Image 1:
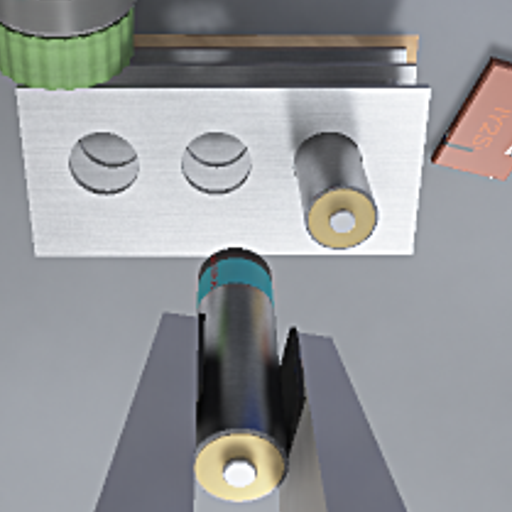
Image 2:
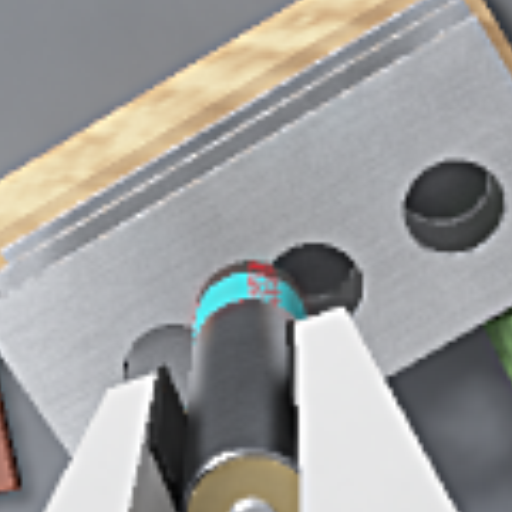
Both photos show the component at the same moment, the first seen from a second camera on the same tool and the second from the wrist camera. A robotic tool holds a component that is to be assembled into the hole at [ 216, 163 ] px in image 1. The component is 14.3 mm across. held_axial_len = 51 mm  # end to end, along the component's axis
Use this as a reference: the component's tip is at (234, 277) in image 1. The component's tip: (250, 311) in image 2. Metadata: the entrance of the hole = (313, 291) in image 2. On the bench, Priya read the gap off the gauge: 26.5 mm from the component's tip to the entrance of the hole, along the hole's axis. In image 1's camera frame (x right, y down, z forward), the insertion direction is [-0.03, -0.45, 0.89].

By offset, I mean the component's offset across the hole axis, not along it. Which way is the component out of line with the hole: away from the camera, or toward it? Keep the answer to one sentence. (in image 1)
It is out of line away from the camera.
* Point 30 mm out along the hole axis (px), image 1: (215, 234)
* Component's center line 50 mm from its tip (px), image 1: (239, 468)
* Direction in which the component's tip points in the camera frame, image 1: [-0.03, -0.45, 0.89]
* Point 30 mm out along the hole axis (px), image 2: (324, 382)
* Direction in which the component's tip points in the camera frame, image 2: [0.00, -0.19, 0.98]
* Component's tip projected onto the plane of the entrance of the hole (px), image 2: (249, 238)
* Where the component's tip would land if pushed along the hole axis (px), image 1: (233, 212)
